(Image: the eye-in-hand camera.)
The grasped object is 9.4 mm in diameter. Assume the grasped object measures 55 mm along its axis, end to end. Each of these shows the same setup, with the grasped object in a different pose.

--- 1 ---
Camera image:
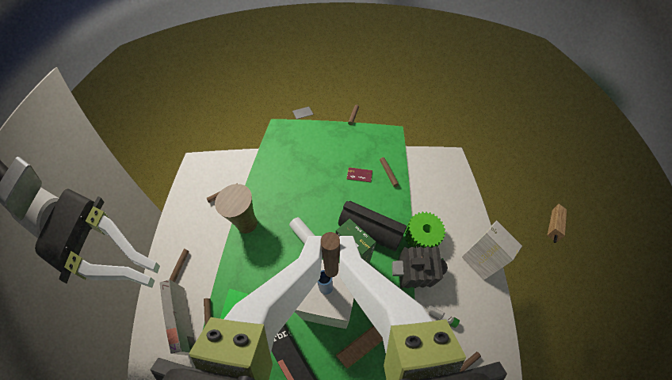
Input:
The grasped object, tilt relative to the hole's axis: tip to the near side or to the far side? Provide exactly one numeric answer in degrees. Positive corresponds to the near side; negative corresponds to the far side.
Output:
-3
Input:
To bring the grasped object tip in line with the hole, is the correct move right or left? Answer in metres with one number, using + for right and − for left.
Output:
-0.0059

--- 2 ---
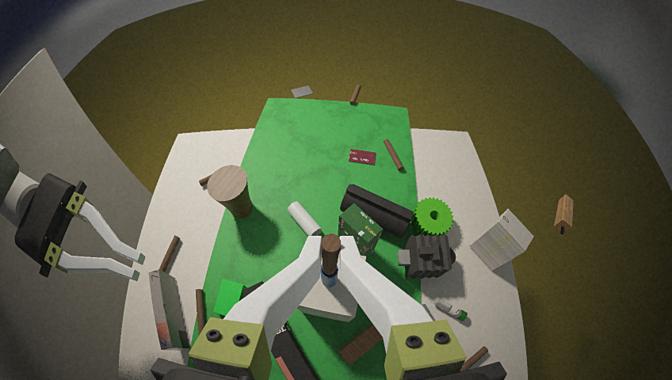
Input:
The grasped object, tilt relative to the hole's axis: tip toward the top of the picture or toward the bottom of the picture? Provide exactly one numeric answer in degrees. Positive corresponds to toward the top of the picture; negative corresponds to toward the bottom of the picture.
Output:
2
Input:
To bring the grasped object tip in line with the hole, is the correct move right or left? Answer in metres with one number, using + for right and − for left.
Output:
-0.0001

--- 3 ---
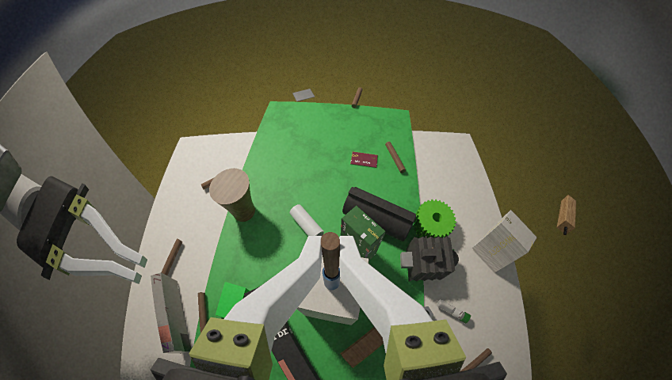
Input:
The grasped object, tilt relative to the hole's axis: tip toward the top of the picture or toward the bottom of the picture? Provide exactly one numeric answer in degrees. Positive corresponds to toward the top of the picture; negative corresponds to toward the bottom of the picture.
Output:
0
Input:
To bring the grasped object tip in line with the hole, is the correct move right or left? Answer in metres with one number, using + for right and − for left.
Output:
-0.0003

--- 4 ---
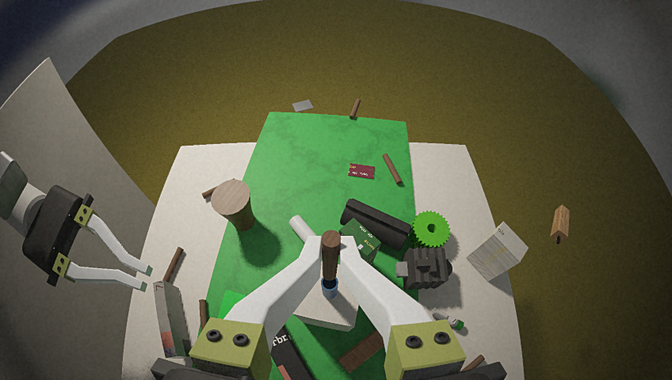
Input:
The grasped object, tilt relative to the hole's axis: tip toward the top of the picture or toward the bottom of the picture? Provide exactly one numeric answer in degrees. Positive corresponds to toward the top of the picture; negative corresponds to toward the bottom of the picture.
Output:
-2

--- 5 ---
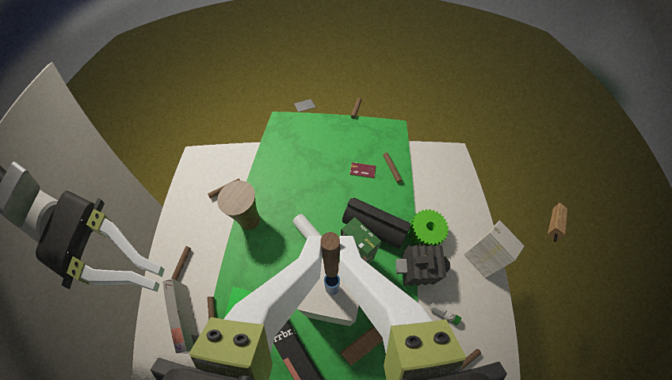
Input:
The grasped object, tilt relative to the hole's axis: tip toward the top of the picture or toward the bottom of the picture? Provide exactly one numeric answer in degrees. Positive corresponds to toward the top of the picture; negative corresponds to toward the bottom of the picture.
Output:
0
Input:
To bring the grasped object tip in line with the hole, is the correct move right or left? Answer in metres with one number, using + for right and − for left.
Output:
0.0000

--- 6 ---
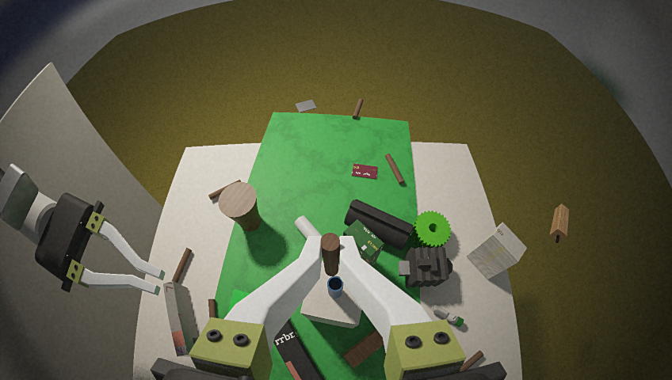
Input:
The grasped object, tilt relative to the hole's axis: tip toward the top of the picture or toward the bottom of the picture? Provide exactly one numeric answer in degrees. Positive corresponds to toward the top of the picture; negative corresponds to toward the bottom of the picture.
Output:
1
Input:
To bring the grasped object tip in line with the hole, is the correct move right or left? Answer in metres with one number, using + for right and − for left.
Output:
0.0026
